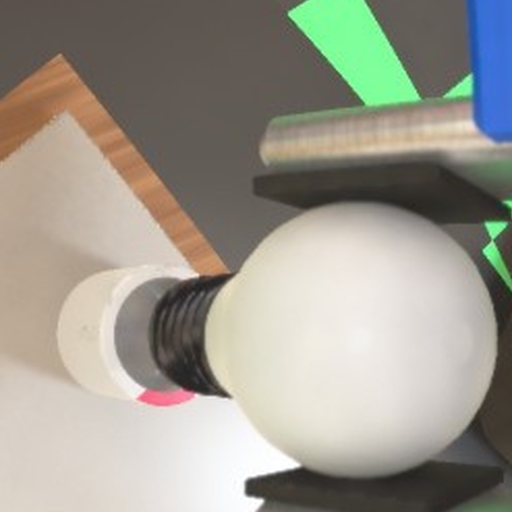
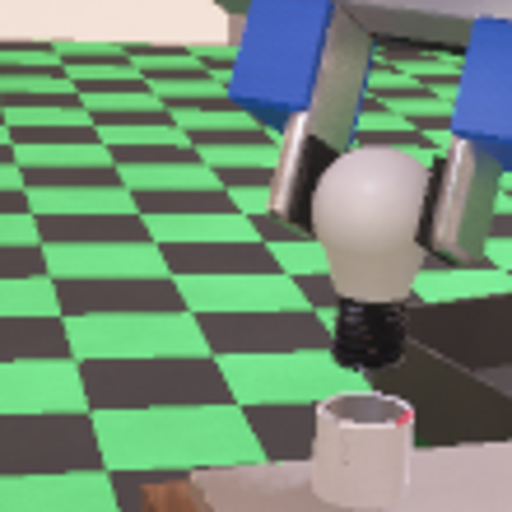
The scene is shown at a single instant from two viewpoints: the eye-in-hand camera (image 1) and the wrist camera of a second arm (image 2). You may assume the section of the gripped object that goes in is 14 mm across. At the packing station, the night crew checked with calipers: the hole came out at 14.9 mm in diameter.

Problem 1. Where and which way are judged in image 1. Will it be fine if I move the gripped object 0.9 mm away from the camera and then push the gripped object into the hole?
Yes. It's already straight, so go ahead.
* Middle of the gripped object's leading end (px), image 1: (198, 334)
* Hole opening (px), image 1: (167, 334)
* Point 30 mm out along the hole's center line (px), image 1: (306, 339)
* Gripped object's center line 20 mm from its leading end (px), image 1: (298, 337)
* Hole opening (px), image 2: (365, 408)
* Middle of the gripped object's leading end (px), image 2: (366, 361)
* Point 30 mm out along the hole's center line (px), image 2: (376, 258)
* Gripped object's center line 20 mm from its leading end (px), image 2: (374, 259)
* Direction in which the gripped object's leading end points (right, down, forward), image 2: [-0.08, 0.97, 0.24]
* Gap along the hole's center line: 9.9 mm
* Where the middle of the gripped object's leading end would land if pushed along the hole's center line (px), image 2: (363, 410)
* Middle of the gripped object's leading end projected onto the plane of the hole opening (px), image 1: (161, 333)
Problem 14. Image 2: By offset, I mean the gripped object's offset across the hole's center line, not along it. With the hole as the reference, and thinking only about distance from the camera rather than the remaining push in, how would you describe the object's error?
Closer to the camera than the target
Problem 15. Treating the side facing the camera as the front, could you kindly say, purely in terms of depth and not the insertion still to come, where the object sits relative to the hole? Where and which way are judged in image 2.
In front of it
